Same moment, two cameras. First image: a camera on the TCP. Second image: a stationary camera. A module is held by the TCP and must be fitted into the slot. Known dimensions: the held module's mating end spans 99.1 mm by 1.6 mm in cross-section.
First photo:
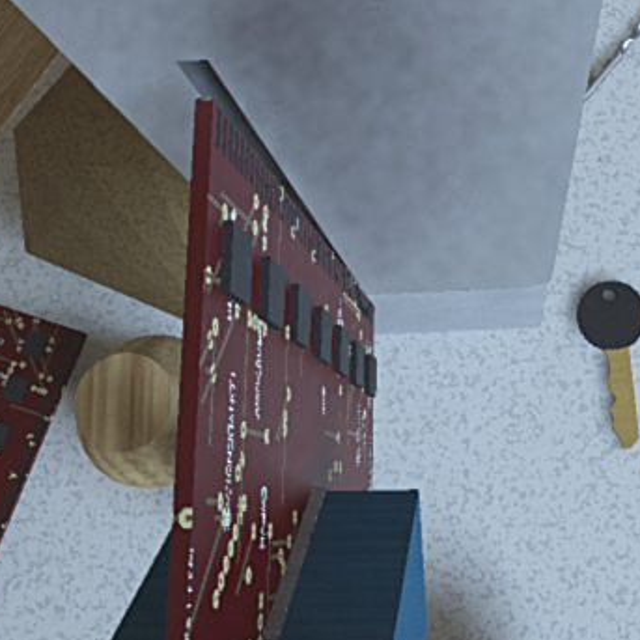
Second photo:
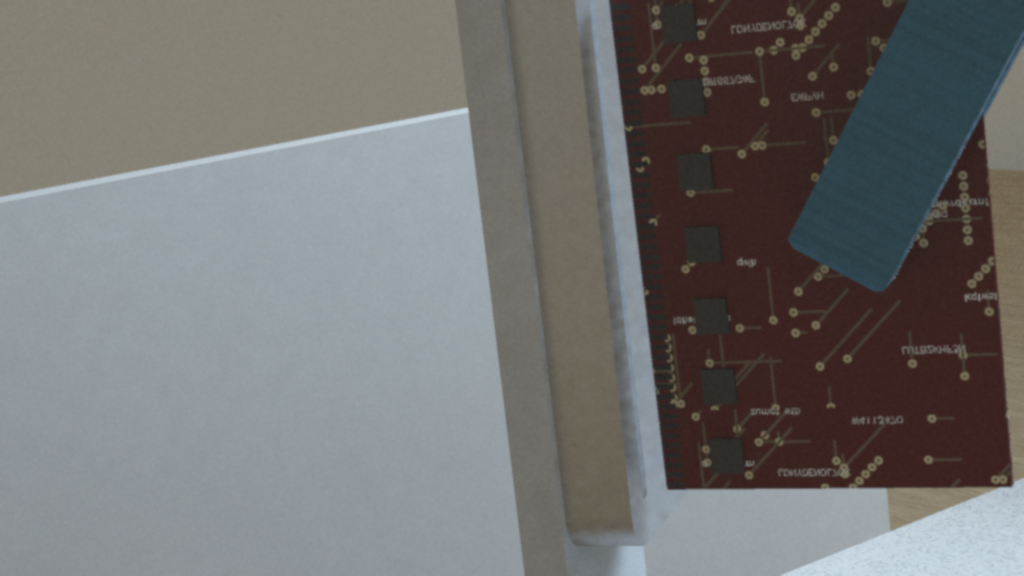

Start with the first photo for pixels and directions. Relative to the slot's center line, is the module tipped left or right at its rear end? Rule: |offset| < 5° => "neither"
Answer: neither
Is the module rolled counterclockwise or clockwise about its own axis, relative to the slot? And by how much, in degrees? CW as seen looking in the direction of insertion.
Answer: counterclockwise, 1°
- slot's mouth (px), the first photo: (298,210)
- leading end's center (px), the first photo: (314,235)
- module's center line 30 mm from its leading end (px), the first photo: (308,469)
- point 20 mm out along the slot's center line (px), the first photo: (297,362)
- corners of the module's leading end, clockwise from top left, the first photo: (203,108), (221,107), (372,302), (363,302)
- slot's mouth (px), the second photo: (618,246)
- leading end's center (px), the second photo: (638,244)
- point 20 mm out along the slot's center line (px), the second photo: (719,241)
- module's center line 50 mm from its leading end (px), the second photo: (898,229)
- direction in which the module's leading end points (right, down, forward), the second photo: [-0.93, 0.04, 0.37]
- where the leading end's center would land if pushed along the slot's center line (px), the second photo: (621,244)
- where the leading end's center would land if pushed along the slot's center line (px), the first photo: (314,210)
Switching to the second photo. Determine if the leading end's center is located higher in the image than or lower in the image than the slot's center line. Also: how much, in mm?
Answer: 0 mm
